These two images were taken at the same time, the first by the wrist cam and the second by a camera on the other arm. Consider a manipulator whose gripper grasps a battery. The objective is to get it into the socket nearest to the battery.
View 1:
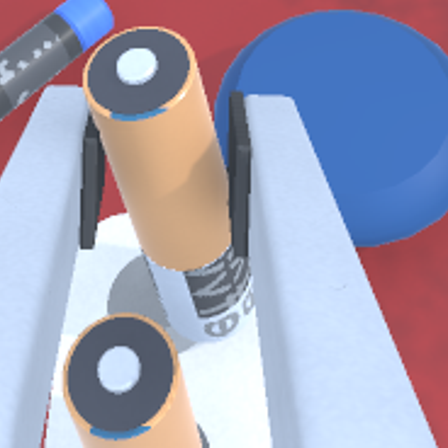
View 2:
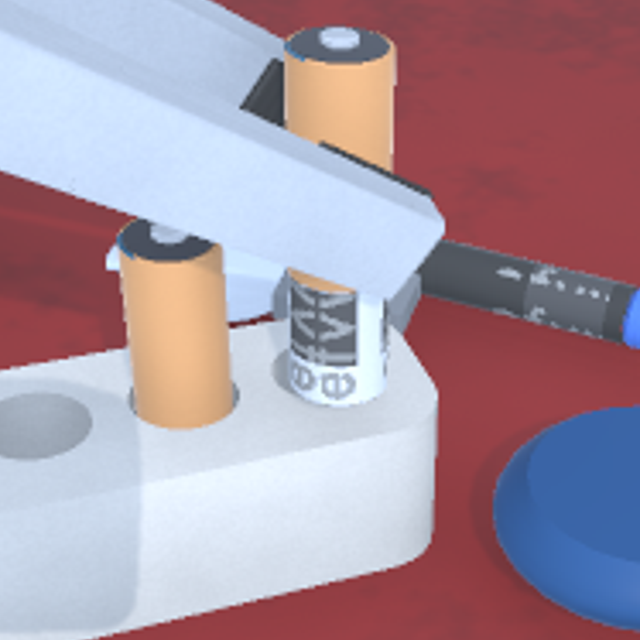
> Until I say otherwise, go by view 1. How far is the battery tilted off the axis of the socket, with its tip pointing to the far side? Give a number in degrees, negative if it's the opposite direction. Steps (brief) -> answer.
If it were straight, the battery would be seen about 28° from end-on
It's seen about 31° from end-on
Its tail end leans 31 - 28 = 3° to the far side, so its tip points to the near side
Answer: -3
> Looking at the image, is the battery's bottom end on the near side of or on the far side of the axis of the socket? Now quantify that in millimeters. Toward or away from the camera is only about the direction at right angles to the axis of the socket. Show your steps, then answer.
View 1: tip at (210, 294), socket at (160, 301)
View 2: tip at (338, 381), socket at (325, 369)
Let g be the gap along the axis, d the offset away from view 1's camera, and s the offset to the right in view 1
s ≈ 7.3 mm
In view 1 it looks -1.2 mm out along the axis: 0.47 g + 0.88 d - 0.04 s = -1.2
In view 2 it looks -1.8 mm out along the axis: 0.82 g + 0.32 d - 0.47 s = -1.8
Solving: g = 3.0 mm, d = -2.6 mm
Answer: Near side, 2.6 mm
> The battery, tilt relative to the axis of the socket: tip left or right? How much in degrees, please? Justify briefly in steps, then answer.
Tip at (210, 294)
50 mm back along its center line: (137, 69)
If it were straight, that would be at (163, 79)
The difference has a component of 22.0 px left
At about 8.23 px/mm, that's 22.0 / 8.23 = 2.7 mm
Its tail end leans asin(2.7 / 50) = 3° that way, so its tip points right
Answer: Right, 3°
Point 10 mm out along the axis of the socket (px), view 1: (151, 266)
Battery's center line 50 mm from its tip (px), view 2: (339, 43)
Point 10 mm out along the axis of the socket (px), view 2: (324, 313)
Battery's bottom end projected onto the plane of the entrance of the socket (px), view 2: (338, 398)
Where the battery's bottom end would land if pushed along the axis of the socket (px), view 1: (212, 305)
